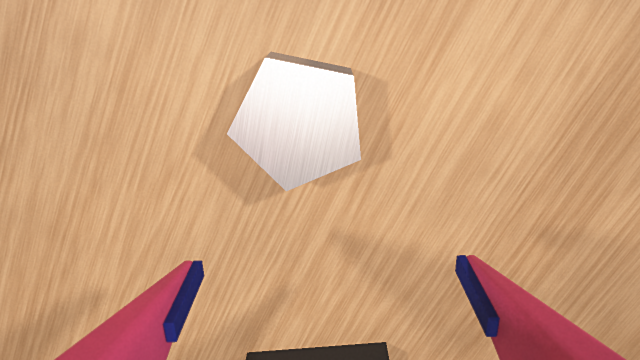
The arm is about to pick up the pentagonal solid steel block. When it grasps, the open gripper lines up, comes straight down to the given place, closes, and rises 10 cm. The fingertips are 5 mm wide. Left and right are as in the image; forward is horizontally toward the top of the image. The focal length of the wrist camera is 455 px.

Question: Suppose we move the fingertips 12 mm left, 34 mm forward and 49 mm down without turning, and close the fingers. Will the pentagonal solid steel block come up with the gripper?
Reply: Yes

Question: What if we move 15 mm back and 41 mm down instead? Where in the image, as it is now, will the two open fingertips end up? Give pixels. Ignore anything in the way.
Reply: (234, 240) and (420, 236)
